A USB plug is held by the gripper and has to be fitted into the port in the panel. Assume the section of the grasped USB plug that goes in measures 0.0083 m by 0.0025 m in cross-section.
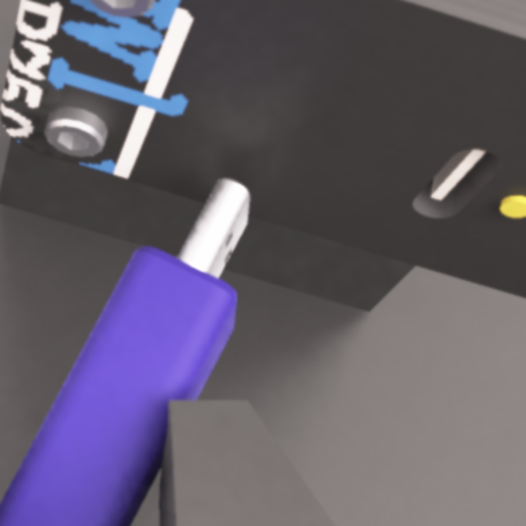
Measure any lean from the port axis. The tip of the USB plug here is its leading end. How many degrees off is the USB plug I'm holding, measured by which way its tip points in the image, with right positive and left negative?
16°
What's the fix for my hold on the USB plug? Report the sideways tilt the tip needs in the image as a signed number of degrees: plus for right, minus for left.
-16°
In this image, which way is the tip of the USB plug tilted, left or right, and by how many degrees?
Right, 16 degrees
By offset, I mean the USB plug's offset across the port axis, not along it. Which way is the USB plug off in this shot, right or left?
It's off to the left.
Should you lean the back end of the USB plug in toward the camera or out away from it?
toward
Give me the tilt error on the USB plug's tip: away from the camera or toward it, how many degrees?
Toward the camera, 10°
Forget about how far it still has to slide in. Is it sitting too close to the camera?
No
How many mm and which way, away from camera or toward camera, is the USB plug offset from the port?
4 mm away from the camera.
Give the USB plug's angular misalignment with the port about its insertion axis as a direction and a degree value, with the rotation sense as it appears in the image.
anticlockwise 11 deg
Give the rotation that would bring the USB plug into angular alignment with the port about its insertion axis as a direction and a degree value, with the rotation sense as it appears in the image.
clockwise 11 deg
